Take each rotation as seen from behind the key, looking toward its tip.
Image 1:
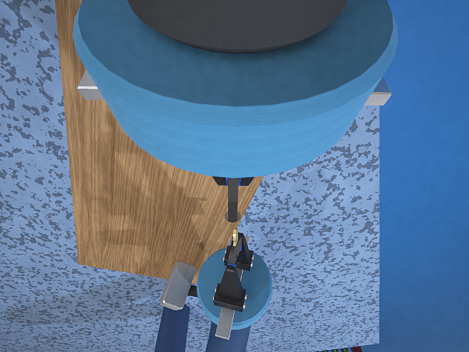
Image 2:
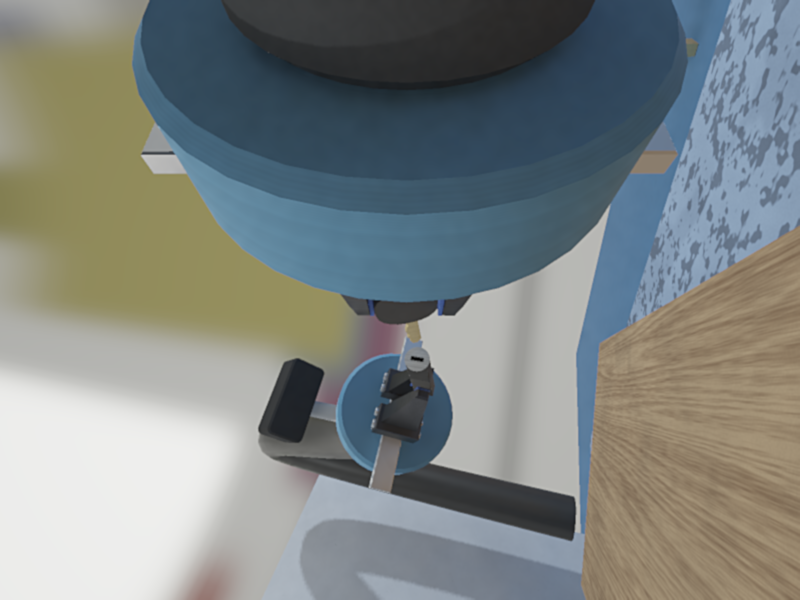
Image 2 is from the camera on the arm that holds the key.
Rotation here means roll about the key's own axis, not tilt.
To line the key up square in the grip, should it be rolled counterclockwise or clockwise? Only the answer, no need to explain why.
Clockwise
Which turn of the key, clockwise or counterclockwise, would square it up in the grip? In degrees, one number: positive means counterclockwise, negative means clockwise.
-10
